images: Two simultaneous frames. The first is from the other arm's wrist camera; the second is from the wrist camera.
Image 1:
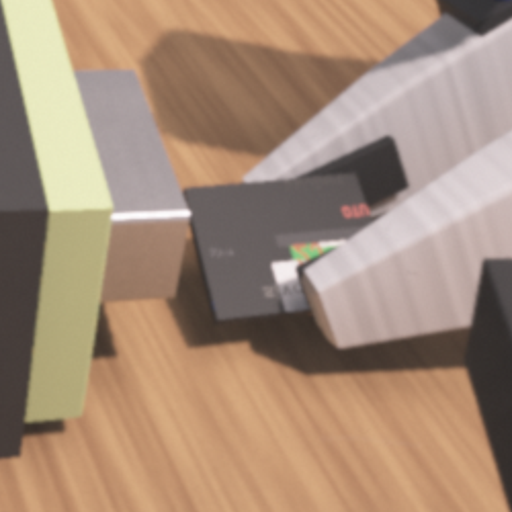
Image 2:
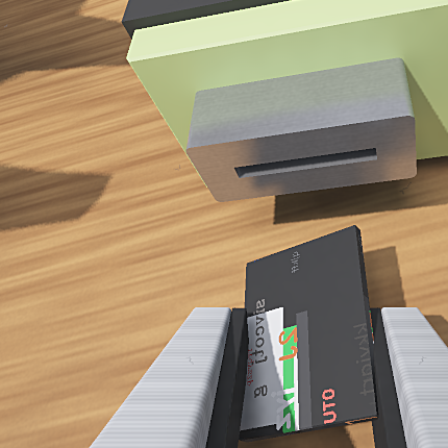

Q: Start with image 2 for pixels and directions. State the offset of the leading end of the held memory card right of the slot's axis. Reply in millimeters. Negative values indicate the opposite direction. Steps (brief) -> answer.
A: Leading end at [300, 246], slot at [304, 163]
Gap along the axis ≈ 8.8 mm
Pushed straight in, it lands at [300, 208]
Its miss has a component of 4.7 px left
Scale that way ≈ 5.35 px/mm
Offset = 4.7 / 5.35 = 0.9 mm
Answer: -0.9
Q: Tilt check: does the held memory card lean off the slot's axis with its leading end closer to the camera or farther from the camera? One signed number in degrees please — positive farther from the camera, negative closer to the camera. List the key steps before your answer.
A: Leading end at [300, 246]
30 mm back along its center line: [306, 416]
If it were straight, that would be at [301, 417]
The difference has a component of 1.4 px closer to the camera
At about 1.38 px/mm, that's 1.4 / 1.38 = 1.0 mm
Its tail end leans asin(1.0 / 30) = 2° that way, so its leading end points farther from the camera
Answer: 2
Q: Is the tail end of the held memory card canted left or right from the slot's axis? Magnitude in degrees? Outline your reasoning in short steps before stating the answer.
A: Leading end at [300, 246]
30 mm back along its center line: [306, 416]
If it were straight, that would be at [301, 417]
The difference has a component of 4.6 px right
At about 6.55 px/mm, that's 4.6 / 6.55 = 0.7 mm
Its tail end leans asin(0.7 / 30) = 1° that way, so its leading end points left
Answer: right, 1 deg
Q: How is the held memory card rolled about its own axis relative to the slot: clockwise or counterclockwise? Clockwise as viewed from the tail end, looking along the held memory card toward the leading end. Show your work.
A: Across its leading end, its midline runs from [249, 264] to [357, 226]
Matched to the slot, that would run from [239, 255] to [364, 238]
So it's rolled about 20° counterclockwise
Answer: counterclockwise
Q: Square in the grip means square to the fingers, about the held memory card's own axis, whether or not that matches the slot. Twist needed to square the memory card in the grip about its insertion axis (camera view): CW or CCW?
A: CW
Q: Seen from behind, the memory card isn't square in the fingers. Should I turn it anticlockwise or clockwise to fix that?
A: clockwise
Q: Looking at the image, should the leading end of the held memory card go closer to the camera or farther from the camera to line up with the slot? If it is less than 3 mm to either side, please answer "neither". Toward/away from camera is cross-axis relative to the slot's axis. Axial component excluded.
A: closer
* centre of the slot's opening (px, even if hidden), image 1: [152, 176]
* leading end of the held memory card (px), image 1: [197, 254]
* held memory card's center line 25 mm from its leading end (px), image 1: [338, 240]
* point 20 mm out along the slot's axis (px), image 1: [270, 171]
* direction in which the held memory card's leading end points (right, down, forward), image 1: [-0.96, 0.03, -0.28]
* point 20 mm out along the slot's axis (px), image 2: [306, 265]
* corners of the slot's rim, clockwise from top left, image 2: [233, 167], [375, 147], [377, 159], [239, 178]
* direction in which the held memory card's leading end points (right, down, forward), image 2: [-0.03, -0.80, 0.60]
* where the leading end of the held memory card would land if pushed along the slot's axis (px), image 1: [146, 257]
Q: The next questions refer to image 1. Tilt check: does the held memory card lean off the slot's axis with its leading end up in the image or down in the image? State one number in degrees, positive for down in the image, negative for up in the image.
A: 2
